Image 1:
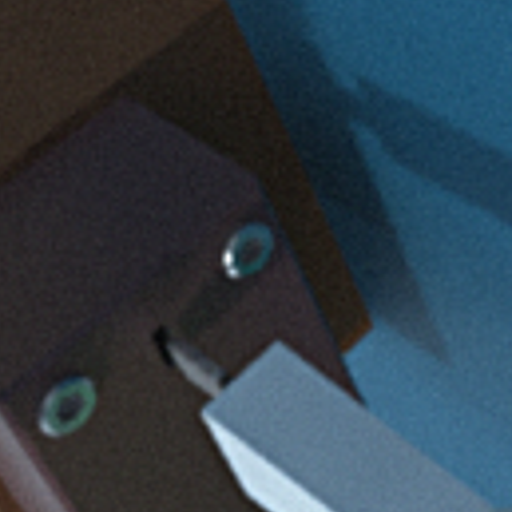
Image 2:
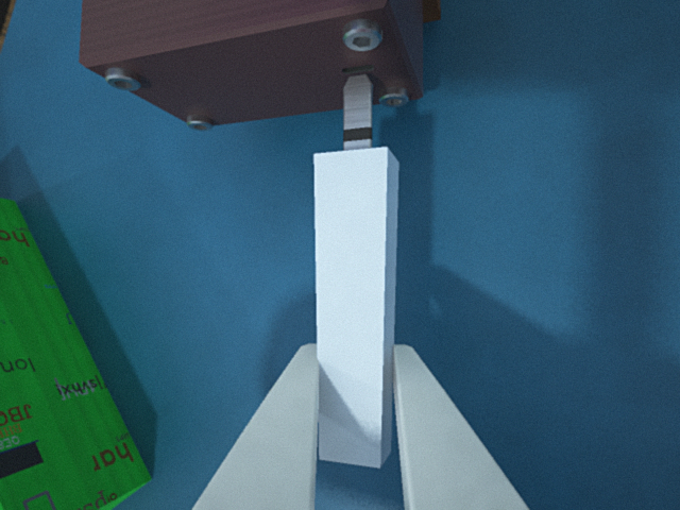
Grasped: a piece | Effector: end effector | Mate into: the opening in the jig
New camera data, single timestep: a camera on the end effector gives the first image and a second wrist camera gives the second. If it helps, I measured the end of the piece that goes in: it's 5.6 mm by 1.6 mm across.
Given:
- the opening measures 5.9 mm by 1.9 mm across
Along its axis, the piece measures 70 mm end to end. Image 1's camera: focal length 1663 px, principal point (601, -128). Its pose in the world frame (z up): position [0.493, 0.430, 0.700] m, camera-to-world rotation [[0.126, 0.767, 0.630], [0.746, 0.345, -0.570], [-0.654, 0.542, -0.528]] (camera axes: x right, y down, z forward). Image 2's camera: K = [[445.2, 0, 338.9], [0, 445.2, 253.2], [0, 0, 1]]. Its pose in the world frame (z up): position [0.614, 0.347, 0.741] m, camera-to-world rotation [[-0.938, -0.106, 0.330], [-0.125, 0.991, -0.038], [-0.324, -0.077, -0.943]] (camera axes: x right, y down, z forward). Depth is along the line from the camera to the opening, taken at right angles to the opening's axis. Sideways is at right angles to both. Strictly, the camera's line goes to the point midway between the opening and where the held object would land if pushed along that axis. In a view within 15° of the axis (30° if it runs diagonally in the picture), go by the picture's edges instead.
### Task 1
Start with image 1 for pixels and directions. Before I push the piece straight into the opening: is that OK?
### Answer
Yes. It's lined up and straight, so slide it straight in.
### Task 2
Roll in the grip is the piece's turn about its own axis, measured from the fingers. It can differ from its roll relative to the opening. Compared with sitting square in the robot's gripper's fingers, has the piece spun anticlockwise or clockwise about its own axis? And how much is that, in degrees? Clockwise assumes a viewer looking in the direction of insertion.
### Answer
Anticlockwise, 19°
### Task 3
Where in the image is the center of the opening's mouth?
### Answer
(167, 346)
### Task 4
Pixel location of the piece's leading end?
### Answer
(175, 350)
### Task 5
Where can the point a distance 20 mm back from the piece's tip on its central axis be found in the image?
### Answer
(286, 435)
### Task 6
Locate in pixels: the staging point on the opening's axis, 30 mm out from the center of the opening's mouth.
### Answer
(337, 477)
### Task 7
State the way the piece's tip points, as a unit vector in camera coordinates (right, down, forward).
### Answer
[-0.72, -0.25, 0.64]
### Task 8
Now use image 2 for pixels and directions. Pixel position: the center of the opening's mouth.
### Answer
(358, 69)
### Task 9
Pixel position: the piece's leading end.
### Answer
(358, 76)
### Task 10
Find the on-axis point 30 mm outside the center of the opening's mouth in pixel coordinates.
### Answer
(357, 224)
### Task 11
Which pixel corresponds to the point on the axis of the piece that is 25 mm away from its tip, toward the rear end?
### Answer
(357, 205)
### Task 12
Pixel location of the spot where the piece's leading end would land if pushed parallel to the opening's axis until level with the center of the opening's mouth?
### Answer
(358, 69)
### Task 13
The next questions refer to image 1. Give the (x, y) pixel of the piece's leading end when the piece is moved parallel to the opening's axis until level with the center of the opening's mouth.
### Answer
(168, 345)
